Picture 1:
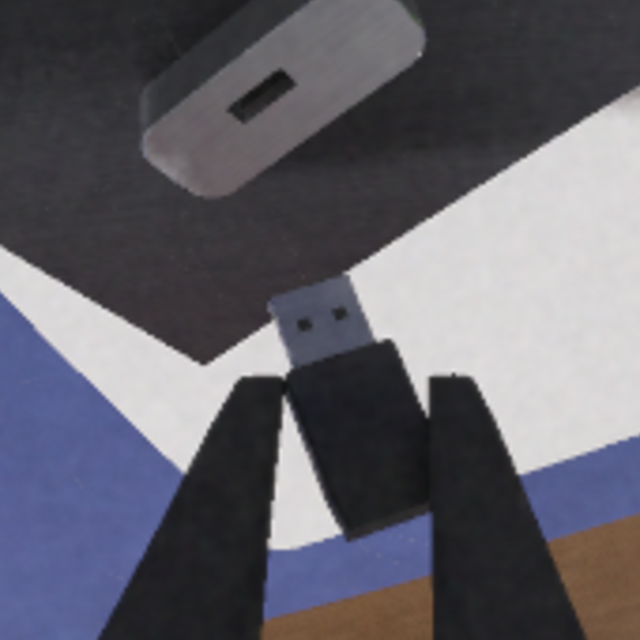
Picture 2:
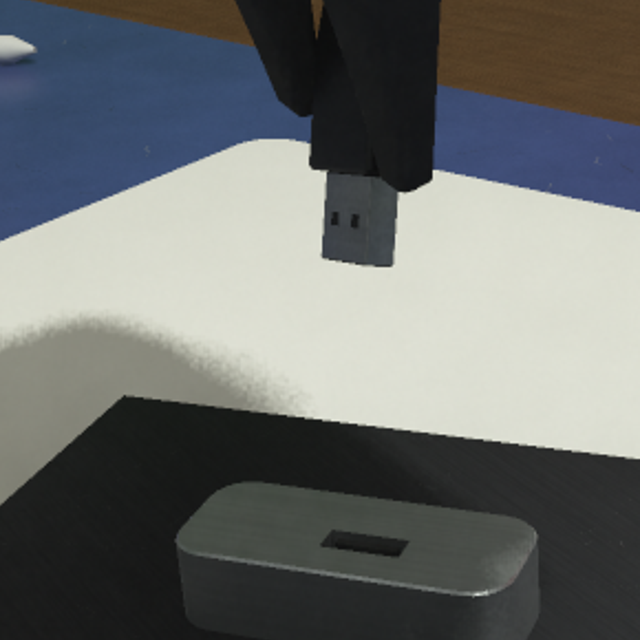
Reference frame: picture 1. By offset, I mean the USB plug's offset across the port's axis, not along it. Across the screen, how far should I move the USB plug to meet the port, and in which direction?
2.5 mm to the left
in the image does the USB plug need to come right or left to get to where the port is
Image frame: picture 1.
left
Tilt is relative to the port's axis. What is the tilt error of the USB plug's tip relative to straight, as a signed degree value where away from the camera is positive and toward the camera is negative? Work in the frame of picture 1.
-17°
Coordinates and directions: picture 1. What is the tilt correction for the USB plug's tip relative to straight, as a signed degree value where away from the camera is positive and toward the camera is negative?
+17°
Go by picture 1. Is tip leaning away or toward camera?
toward
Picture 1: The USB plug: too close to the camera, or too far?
Too far
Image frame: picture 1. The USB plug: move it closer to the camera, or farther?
Closer
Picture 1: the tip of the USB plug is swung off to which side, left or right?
left
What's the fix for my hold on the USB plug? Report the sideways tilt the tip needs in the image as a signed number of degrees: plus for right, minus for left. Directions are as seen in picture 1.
11°
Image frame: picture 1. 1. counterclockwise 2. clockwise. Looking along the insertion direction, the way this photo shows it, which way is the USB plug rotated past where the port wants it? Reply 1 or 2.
2
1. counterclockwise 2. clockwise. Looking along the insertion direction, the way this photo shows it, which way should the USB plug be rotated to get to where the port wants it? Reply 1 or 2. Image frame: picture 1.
1
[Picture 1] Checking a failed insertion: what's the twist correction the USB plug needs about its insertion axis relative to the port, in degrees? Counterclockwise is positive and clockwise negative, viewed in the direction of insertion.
37°
